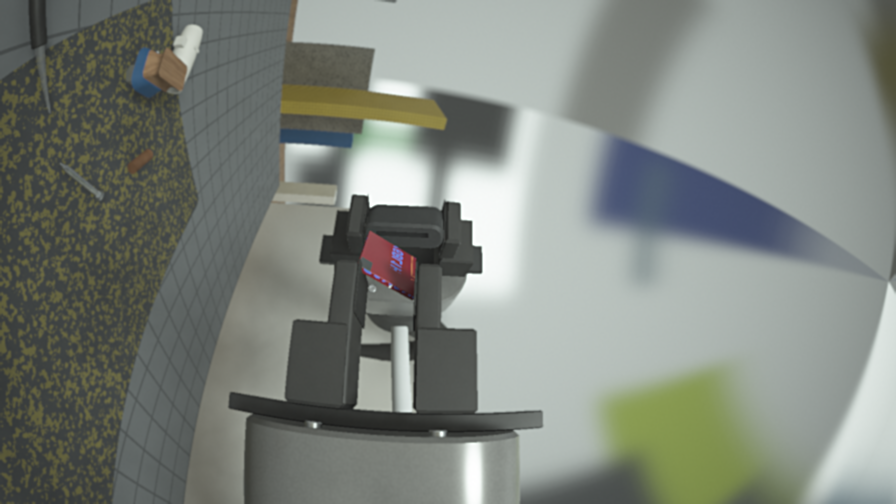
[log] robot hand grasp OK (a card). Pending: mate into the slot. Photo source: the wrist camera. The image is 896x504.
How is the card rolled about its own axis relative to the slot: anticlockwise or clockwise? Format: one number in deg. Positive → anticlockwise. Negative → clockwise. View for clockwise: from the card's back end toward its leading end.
-32
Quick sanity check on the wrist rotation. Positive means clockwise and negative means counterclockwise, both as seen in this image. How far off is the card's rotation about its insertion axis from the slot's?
32°
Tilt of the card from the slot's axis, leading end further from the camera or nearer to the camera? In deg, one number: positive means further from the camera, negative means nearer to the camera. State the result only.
13
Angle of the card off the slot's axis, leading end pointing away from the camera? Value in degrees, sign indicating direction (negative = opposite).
13
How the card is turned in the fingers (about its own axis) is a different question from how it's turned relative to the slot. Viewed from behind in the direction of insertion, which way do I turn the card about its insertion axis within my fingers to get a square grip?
Anticlockwise
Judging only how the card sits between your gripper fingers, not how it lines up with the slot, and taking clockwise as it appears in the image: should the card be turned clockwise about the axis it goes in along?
No
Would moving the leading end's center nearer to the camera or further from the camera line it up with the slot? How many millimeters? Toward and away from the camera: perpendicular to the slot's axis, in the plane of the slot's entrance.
Further, 0.8 mm
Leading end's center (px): [392, 246]
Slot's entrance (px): [402, 234]
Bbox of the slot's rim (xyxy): [376, 230, 428, 238]
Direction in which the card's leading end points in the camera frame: [-0.08, -0.43, 0.90]
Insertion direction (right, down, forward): [-0.04, -0.61, 0.79]
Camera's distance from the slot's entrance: 16.1 cm
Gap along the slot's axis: 11.4 mm
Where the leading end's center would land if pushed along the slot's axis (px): [394, 231]
